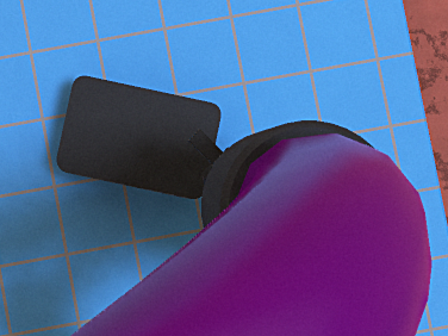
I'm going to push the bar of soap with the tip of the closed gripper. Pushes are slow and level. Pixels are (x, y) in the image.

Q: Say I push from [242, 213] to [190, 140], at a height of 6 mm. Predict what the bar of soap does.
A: It slides, and turns counterclockwise by about 15° (seen from above).
